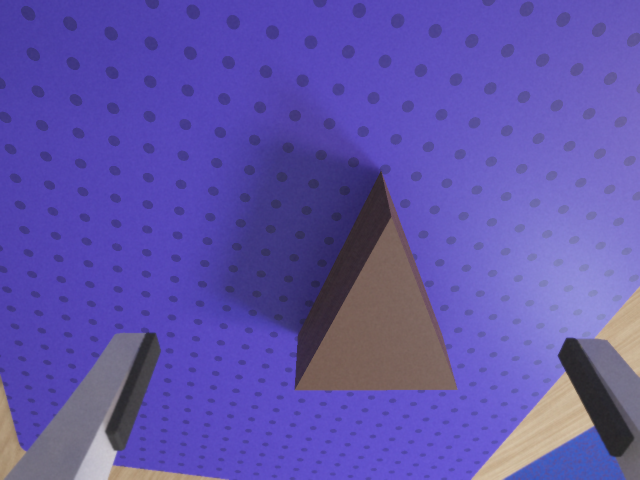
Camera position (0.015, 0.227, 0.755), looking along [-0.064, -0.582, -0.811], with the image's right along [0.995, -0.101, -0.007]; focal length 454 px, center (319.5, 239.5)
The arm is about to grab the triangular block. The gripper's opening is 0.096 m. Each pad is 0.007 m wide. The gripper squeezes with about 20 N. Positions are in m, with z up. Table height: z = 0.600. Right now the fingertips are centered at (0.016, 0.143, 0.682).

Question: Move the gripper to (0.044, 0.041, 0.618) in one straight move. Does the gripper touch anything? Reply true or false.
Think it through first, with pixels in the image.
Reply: Path of the gripper's tip: (360, 343) to (420, 380)
Height above the table: 0.082 m to 0.018 m
After 0.097 m, a finger hits the triangular block at (300, 380).
Answer: true

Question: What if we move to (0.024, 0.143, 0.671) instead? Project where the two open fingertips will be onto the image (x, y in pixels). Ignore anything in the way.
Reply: (200, 307) and (574, 312)

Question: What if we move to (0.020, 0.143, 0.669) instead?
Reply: (189, 303) and (557, 308)

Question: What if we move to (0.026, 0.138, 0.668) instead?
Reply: (216, 311) and (572, 316)

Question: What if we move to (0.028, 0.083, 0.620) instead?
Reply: (272, 323) and (498, 326)
